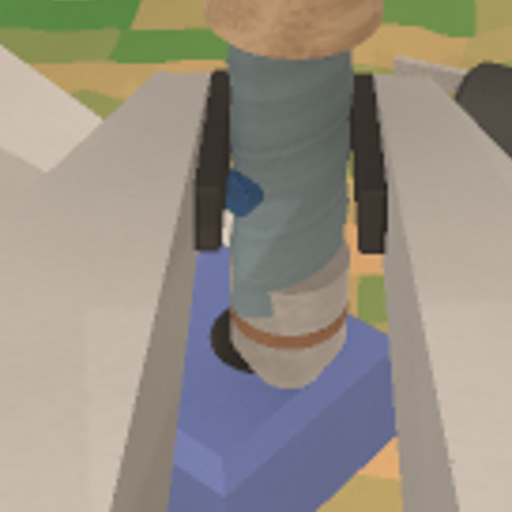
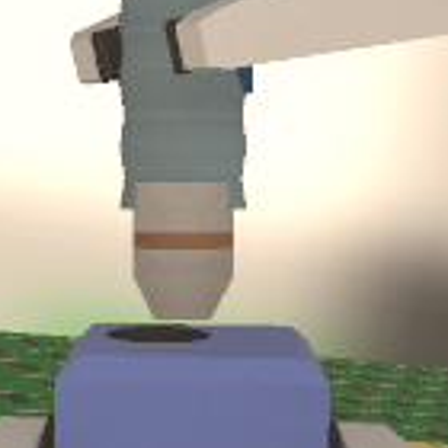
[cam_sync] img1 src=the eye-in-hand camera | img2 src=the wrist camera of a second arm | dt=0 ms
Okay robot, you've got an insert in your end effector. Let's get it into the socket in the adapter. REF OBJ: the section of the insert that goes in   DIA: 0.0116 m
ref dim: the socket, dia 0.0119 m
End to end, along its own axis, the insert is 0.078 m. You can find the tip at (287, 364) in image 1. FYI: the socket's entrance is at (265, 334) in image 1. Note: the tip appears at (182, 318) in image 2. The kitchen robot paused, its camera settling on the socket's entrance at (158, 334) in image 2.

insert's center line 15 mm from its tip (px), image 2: (183, 186)
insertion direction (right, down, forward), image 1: [0.04, 0.82, 0.57]
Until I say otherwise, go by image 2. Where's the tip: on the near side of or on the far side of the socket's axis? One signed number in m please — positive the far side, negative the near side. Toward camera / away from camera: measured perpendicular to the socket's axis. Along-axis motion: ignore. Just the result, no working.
0.0055
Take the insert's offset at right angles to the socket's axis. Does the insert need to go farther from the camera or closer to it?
Closer to the camera, by 5.5 mm.
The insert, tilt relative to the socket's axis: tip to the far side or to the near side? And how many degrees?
3 degrees to the near side
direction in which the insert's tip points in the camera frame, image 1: [-0.01, 0.81, 0.59]
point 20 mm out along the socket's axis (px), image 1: (255, 187)
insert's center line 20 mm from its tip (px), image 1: (290, 217)
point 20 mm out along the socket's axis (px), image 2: (160, 152)
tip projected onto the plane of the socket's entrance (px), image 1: (288, 371)
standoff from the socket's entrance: 0.0011 m
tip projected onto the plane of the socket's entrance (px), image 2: (182, 327)
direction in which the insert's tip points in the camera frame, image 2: [0.00, 0.99, 0.15]
